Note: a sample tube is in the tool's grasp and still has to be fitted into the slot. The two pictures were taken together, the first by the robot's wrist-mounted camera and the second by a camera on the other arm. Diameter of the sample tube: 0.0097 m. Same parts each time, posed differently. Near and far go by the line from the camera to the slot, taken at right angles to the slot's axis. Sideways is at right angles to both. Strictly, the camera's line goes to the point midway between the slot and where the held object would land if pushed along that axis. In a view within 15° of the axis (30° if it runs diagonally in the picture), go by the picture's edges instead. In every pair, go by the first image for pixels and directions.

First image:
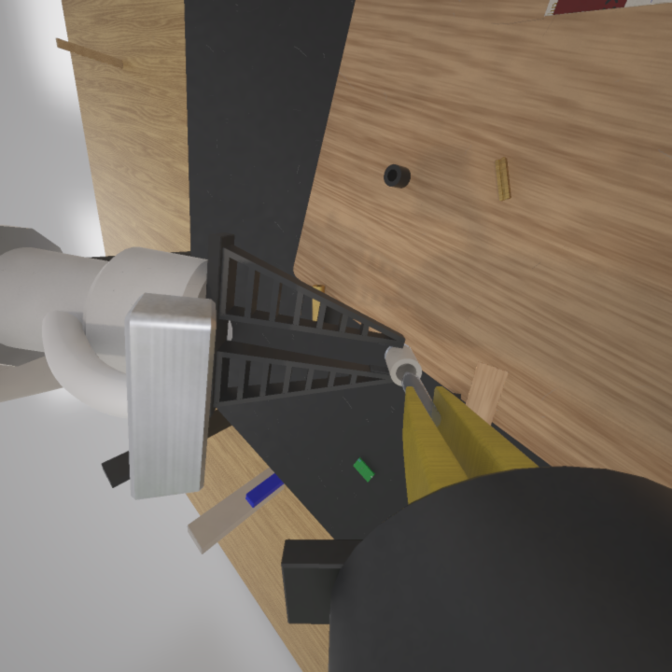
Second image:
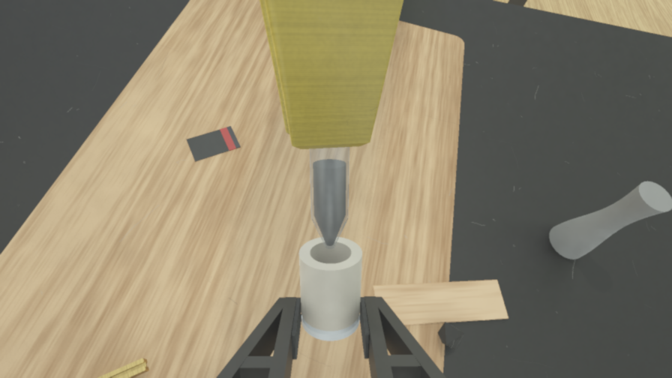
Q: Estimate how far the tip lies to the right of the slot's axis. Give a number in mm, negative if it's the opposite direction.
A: 0

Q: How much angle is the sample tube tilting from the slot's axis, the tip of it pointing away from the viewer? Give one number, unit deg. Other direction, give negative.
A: -1
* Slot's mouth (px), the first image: [406, 372]
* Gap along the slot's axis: 2 mm

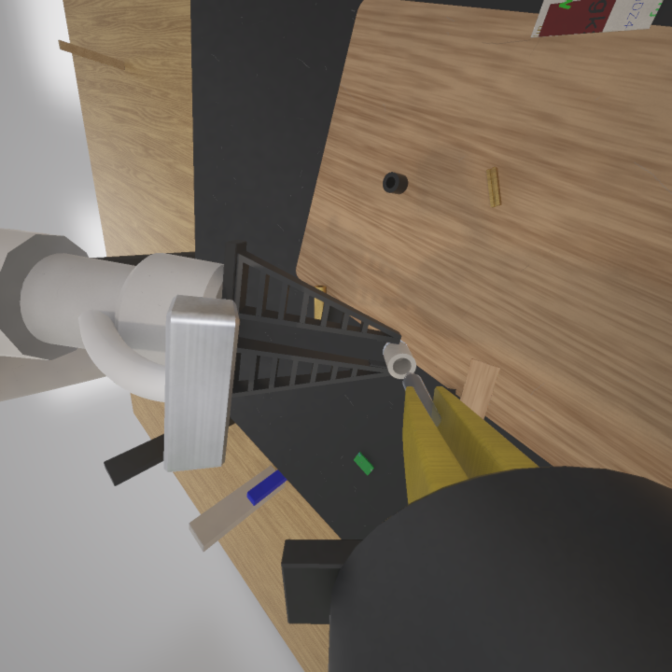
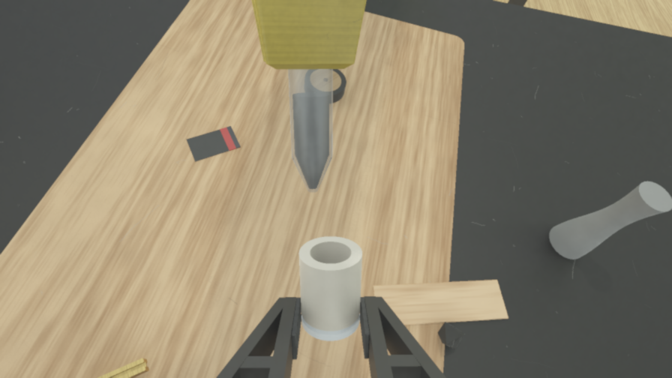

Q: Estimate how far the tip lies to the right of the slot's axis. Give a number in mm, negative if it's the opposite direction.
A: +2

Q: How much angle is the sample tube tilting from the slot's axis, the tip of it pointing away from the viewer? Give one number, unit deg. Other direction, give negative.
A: 0
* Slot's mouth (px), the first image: [402, 366]
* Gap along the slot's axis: 18 mm

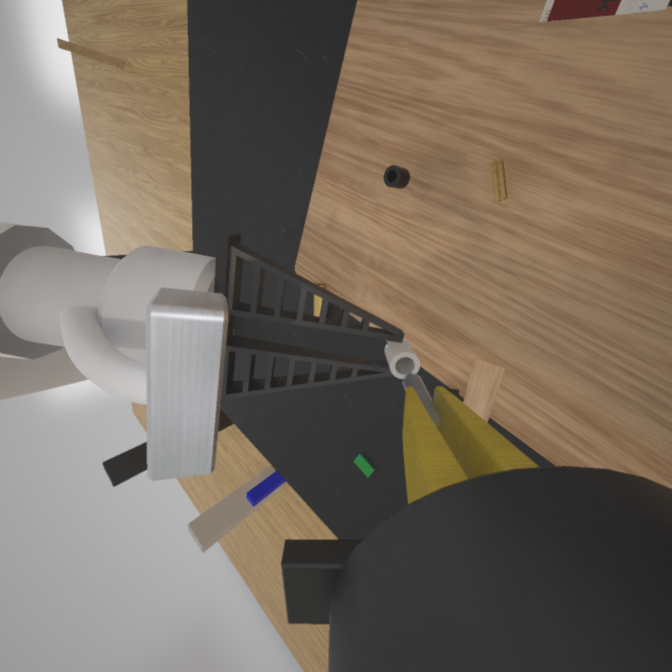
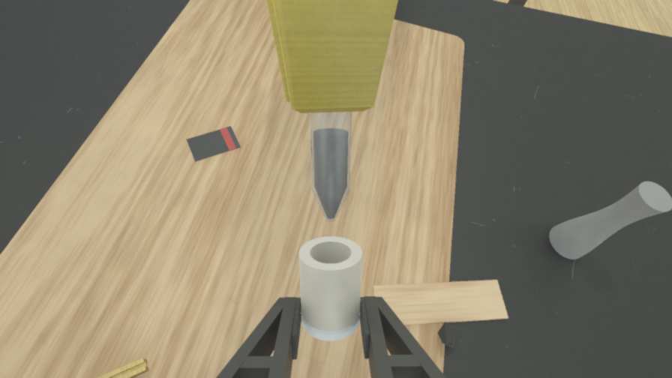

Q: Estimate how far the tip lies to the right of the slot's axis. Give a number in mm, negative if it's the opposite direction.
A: 0

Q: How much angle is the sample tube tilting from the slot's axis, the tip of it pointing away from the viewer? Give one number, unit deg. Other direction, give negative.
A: 0
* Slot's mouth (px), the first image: [405, 365]
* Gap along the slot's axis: 10 mm

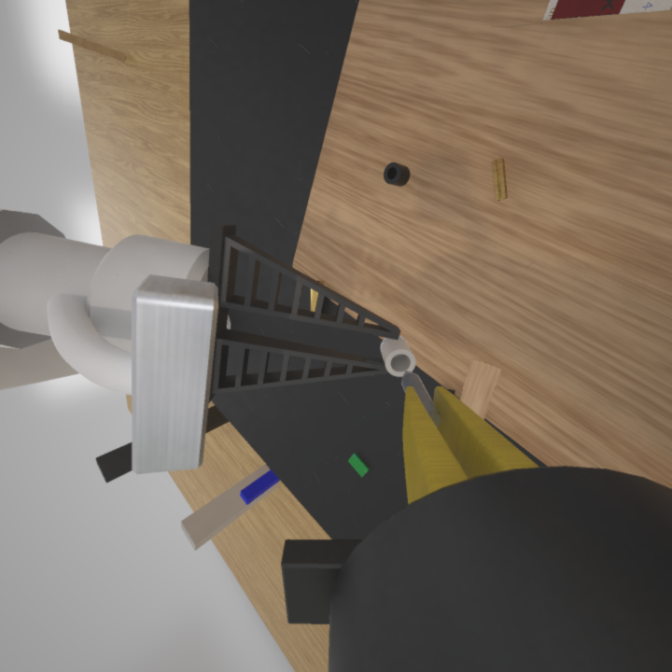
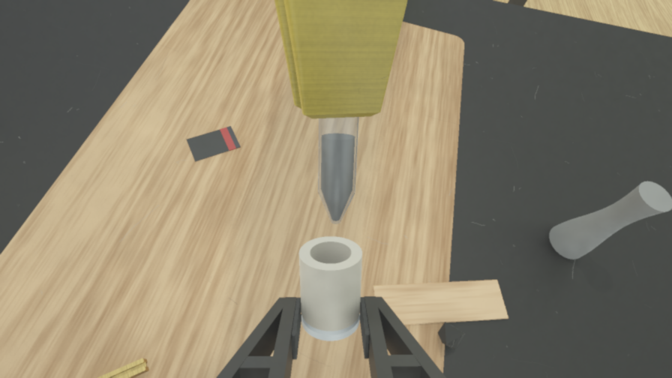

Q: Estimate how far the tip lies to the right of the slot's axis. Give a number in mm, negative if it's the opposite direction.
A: +1

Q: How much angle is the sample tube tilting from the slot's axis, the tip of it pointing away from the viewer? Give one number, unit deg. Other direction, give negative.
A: -2
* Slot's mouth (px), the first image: [400, 363]
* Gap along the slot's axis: 8 mm
